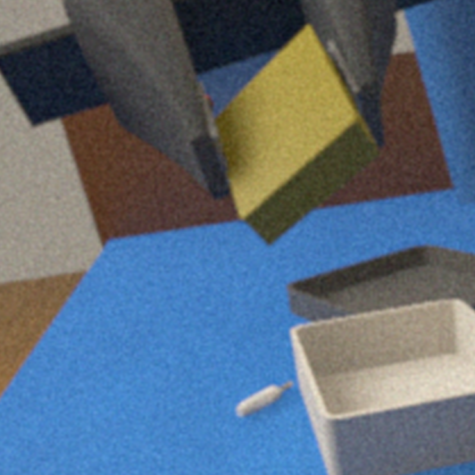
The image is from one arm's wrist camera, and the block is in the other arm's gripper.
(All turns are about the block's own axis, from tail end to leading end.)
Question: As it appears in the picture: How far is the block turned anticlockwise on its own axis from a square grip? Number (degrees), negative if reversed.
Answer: 25
